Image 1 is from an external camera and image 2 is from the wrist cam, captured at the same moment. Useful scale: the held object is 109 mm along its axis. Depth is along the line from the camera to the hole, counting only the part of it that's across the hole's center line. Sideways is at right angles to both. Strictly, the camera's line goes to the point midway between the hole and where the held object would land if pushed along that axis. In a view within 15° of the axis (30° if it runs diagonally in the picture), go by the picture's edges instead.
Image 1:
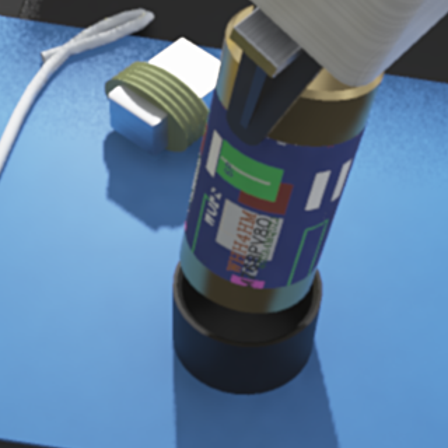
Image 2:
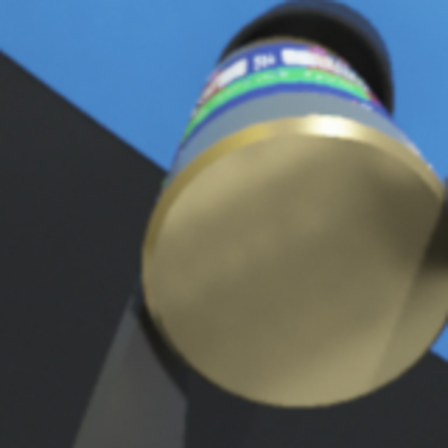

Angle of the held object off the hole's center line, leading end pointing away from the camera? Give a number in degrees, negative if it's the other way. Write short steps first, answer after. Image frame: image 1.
If it were straight, the held object would be seen about 38° from end-on
It's seen about 46° from end-on
Its back end leans 46 - 38 = 8° away from the camera, so its leading end points towards the camera
So: -8
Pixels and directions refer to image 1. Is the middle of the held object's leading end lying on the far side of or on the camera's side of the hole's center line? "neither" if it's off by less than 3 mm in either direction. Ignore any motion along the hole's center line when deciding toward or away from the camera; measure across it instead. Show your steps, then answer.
Image 1: leading end at (245, 265), hole at (248, 284)
Image 2: leading end at (282, 123), hole at (301, 100)
Let g be the gap along the axis, d the offset away from image 1's camera, and s the offset to the right in image 1
s ≈ -1.7 mm
In image 1 it looks 7.8 mm out along the axis: 0.61 g + 0.79 d = 7.8
In image 2 it looks 9.5 mm out along the axis: 0.27 g - 0.95 d + 0.14 s = 9.5
Solving: g = 19.1 mm, d = -4.8 mm
So: camera's side
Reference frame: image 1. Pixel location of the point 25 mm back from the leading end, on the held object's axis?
(258, 221)
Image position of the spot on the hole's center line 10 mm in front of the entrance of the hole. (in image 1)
(249, 270)
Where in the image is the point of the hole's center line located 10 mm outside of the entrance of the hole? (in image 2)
(298, 107)
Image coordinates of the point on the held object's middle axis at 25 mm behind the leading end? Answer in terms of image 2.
(285, 145)
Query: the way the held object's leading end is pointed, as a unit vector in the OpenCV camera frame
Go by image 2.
[-0.11, -0.35, 0.93]
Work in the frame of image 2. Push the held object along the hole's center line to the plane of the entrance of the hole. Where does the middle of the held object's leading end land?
(289, 108)
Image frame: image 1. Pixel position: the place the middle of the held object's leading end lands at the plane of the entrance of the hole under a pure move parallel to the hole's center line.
(243, 293)
